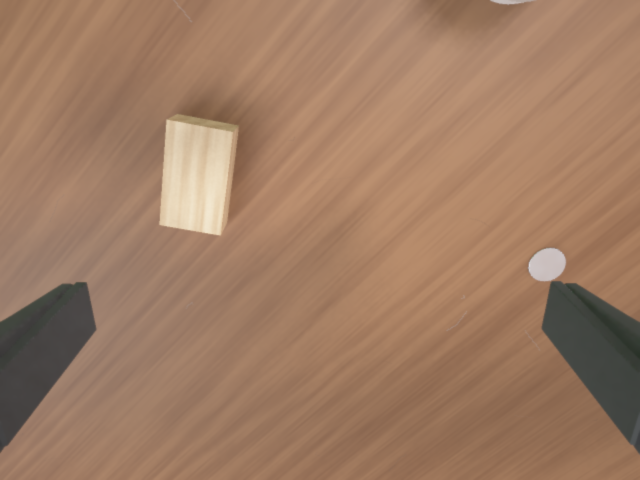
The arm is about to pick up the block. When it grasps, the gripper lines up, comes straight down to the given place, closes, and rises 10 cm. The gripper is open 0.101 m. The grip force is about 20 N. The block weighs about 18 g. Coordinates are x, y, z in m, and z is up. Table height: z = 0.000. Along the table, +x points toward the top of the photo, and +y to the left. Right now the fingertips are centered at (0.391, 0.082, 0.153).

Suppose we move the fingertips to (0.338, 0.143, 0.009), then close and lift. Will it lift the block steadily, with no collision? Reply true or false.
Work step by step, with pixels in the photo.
Open fingertips: (113, 257) and (300, 256)
Their height above the table: 0.009 m
Way in: clear.
Between the pads: nothing. They close 0.010 m to the side of it.
Answer: false
